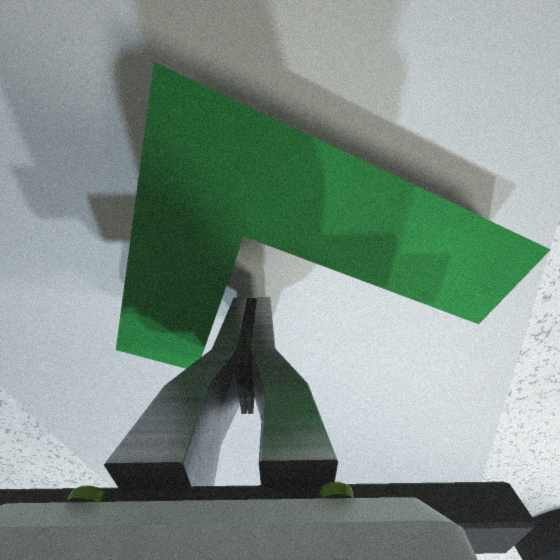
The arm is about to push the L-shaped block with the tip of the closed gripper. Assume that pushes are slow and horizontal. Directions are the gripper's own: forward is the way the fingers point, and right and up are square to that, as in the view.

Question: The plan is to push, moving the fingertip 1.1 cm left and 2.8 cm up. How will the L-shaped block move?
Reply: It slides, and turns clockwise by about 25° (seen from above).

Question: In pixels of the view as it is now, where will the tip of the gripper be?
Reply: (211, 248)

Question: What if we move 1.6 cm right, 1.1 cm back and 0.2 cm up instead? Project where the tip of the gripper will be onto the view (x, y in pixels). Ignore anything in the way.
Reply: (300, 335)

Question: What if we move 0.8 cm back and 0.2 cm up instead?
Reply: (251, 329)
